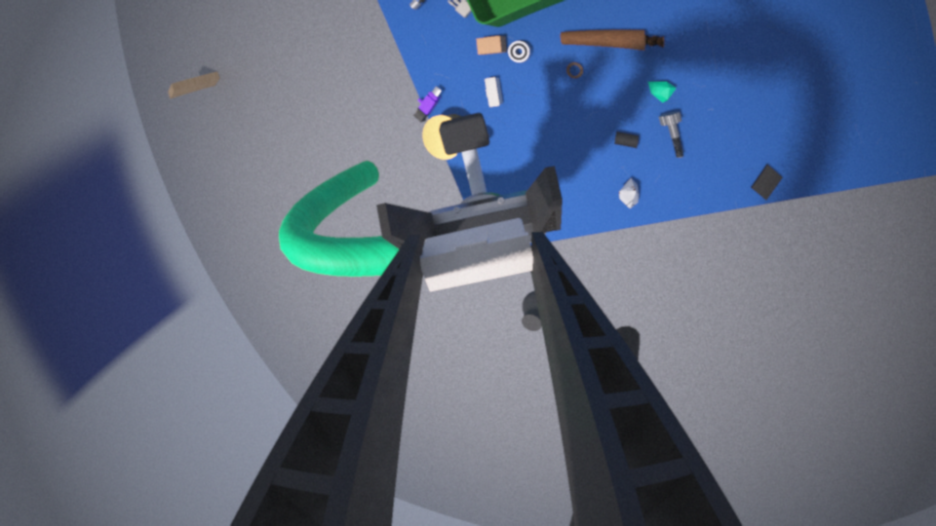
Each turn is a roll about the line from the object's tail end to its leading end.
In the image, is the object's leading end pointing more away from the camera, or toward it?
Away
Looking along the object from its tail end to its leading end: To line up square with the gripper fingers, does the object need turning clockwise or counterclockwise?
Clockwise
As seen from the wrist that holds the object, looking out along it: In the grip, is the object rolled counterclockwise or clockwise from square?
Counterclockwise
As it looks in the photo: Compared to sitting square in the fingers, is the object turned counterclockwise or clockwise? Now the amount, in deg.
Counterclockwise, 13 deg
